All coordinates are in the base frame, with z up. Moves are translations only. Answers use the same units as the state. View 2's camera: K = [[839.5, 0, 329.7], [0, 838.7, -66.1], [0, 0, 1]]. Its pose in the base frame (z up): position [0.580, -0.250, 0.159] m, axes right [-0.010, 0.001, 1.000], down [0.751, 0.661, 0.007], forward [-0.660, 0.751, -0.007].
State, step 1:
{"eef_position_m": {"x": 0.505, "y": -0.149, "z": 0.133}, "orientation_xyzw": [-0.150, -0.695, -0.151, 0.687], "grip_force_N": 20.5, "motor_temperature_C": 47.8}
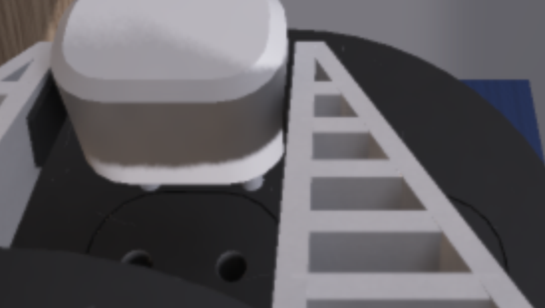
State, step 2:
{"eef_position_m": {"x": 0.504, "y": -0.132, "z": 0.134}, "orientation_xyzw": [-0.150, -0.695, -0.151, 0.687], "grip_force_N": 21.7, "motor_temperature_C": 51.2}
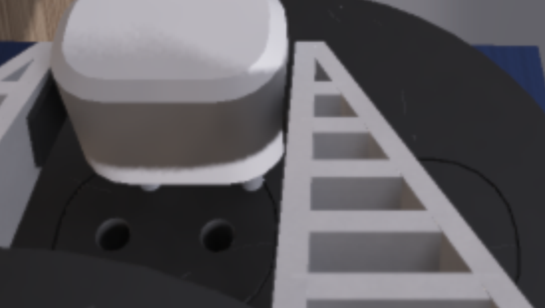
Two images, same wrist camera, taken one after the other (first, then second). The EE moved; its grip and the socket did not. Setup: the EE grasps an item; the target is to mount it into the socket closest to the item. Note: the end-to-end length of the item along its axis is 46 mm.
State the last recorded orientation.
[-0.150, -0.695, -0.151, 0.687]
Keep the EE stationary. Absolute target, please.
{"x": 0.504, "y": -0.132, "z": 0.134}
